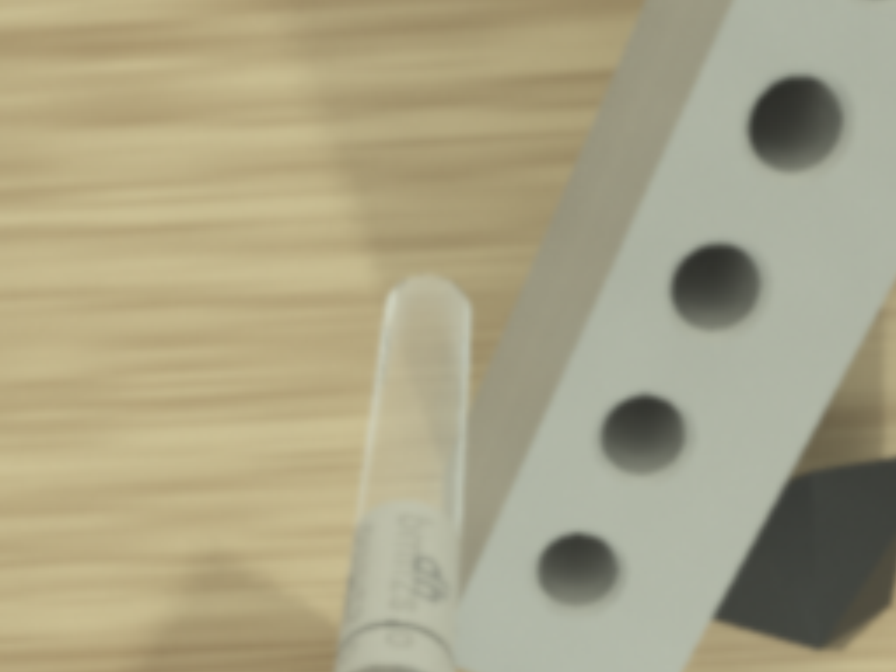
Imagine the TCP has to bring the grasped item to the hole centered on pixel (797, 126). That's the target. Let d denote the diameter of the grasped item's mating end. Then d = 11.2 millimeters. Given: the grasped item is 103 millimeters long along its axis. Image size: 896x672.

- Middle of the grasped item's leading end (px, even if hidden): [428, 310]
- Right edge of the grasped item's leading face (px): [466, 310]
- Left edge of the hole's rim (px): [749, 126]
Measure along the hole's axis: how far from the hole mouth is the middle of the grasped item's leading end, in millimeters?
Unclear from nearly end-on: probably 0 to 16 mm. A look from the side would help.
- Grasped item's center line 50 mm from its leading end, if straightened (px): [414, 450]
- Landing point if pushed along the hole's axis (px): [428, 307]
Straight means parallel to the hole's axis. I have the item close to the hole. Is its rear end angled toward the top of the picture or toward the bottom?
Bottom
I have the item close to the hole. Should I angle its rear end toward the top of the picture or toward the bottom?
Top
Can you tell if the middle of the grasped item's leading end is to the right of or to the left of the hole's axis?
Left
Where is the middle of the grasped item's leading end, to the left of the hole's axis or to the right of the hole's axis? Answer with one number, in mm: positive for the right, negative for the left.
-46.4
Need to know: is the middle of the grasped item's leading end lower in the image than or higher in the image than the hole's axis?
Lower
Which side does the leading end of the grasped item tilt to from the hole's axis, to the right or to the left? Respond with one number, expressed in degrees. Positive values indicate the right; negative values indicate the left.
1
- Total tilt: 12°
